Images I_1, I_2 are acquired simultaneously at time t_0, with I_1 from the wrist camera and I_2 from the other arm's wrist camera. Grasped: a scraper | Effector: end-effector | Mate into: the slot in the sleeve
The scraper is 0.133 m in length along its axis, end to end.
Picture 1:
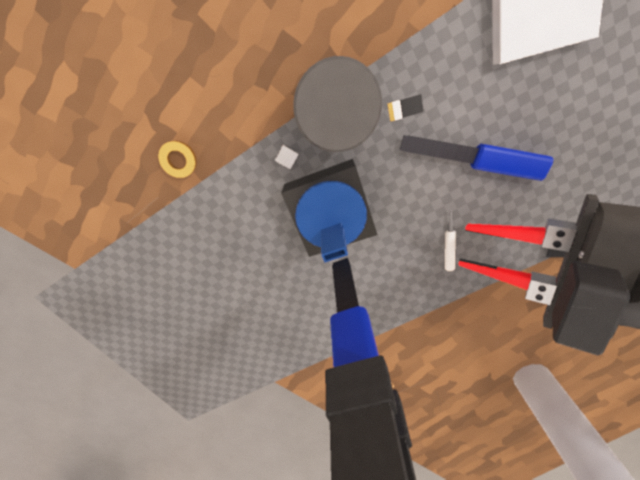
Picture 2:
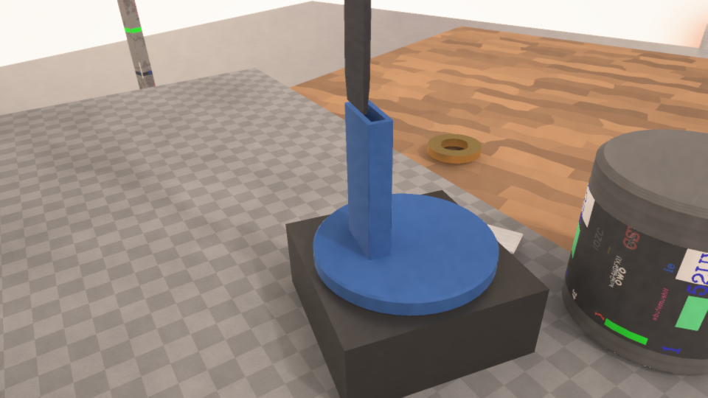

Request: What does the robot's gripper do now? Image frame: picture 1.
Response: Move the scraper 4 mm left and 4 mm to the near side. Then guide it straight in.

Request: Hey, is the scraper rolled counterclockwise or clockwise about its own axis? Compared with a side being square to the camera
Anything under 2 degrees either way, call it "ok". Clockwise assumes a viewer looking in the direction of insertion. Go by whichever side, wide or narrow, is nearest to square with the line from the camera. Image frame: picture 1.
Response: counterclockwise

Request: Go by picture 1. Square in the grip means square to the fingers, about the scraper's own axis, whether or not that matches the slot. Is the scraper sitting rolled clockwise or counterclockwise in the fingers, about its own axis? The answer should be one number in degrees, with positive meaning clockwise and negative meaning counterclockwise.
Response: 0.0
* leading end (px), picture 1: [340, 260]
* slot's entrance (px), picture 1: [334, 254]
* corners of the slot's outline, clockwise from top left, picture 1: [323, 255], [343, 249], [345, 254], [325, 260]
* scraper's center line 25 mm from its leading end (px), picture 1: [343, 277]
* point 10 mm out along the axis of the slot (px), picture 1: [335, 261]
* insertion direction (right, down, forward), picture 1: [0.01, -0.46, 0.89]
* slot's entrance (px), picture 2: [367, 111]
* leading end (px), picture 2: [356, 106]
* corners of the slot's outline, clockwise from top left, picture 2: [351, 103], [364, 101], [386, 119], [371, 121]
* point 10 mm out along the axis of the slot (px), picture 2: [367, 76]
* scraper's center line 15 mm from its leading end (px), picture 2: [356, 51]
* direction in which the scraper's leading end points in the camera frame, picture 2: [0.00, 0.84, 0.54]
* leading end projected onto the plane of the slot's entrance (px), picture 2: [356, 116]
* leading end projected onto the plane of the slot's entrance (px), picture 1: [340, 258]
